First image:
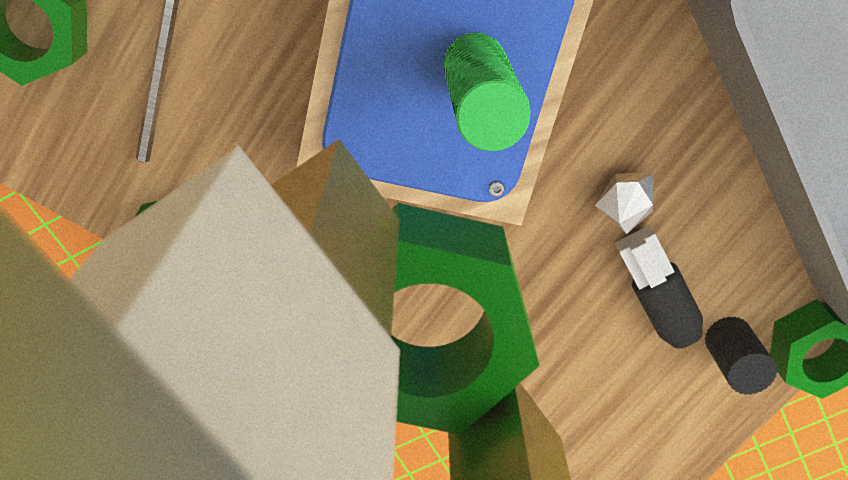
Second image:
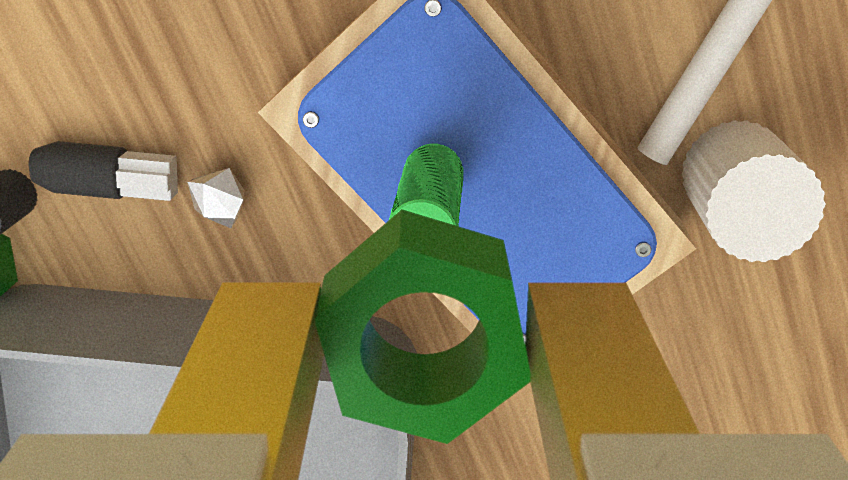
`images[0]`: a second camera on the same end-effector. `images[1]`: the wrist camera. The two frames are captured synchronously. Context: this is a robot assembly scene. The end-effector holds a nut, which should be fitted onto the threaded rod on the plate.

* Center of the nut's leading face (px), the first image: [428, 295]
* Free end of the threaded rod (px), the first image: [493, 117]
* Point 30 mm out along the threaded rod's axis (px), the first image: [512, 170]
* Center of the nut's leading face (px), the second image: [424, 303]
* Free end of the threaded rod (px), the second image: [421, 233]
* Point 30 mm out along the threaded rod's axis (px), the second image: [409, 293]
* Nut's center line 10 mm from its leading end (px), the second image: [424, 337]
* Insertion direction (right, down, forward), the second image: [0.07, -0.39, 0.92]
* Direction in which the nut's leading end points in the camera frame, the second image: [0.00, -0.39, 0.92]
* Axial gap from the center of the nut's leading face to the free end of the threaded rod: 66.0 mm
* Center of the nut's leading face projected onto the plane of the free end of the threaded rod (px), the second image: [447, 162]
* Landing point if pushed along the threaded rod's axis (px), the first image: [414, 139]
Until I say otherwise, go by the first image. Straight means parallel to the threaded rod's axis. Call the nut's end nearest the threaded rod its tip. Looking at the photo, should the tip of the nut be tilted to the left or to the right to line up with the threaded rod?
To the left.
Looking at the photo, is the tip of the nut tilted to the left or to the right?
To the right.
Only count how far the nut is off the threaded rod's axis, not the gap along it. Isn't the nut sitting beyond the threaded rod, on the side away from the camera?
Yes
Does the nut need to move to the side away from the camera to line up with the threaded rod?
No
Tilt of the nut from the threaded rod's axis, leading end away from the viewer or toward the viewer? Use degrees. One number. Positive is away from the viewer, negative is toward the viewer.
4
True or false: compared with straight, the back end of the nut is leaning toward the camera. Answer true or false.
true
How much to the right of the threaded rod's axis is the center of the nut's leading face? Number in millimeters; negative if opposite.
-17.2
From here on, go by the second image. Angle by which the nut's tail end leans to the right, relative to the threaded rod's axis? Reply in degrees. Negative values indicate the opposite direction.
4
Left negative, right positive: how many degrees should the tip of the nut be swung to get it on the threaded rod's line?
4°
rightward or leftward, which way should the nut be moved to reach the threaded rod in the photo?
leftward
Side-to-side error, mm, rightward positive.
2.6 mm
